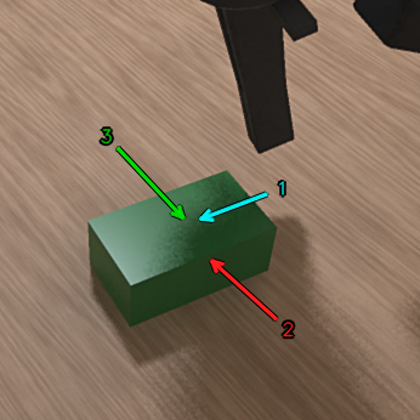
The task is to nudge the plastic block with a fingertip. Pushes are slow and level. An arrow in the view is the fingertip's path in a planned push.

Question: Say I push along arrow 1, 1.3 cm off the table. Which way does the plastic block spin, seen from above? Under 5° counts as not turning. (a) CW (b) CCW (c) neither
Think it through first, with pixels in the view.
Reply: The push goes from [265, 194] to [201, 218].
In the view, it goes mostly left.
The center of mass is at [180, 246]. Projected to the push's height, it's at [179, 250].
The push's line passes above the center of mass.
Pushing left, above the center of mass, turns it counterclockwise.
Answer: b
